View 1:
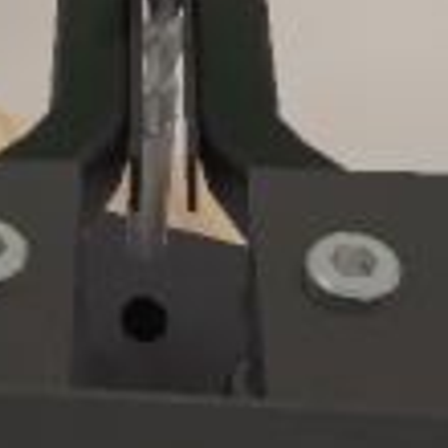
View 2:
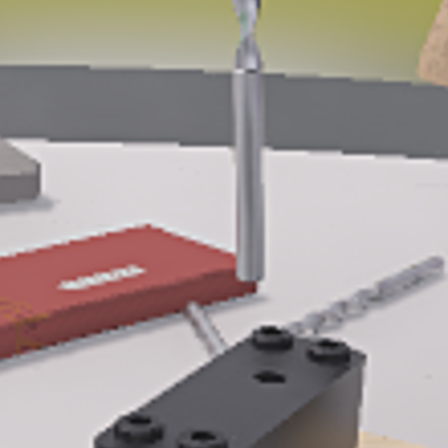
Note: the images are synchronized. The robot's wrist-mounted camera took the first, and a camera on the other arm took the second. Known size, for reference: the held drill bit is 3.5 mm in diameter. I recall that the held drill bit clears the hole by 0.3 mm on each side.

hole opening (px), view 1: [143, 318]
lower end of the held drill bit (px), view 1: [145, 243]
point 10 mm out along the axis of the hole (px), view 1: [142, 291]
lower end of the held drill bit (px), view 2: [250, 279]
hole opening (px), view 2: [270, 377]
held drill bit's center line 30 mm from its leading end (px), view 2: [247, 48]
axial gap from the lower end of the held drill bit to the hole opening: 1.29 cm
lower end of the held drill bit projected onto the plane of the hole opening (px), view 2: [244, 372]
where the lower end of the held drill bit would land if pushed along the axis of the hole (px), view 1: [147, 280]
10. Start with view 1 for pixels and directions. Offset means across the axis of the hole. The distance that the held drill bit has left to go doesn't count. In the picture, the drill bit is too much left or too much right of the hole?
Too much right
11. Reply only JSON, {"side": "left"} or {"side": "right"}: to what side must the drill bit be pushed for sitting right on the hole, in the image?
{"side": "left"}
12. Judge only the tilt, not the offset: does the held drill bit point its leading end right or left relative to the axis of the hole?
left
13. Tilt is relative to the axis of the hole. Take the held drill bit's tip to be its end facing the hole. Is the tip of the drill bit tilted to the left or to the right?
The tip is tilted to the left.
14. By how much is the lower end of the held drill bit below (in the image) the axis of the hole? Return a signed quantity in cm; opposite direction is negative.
-0.35
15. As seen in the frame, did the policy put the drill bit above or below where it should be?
Above
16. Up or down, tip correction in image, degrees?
Up 5°
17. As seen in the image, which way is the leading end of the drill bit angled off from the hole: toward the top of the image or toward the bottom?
bottom
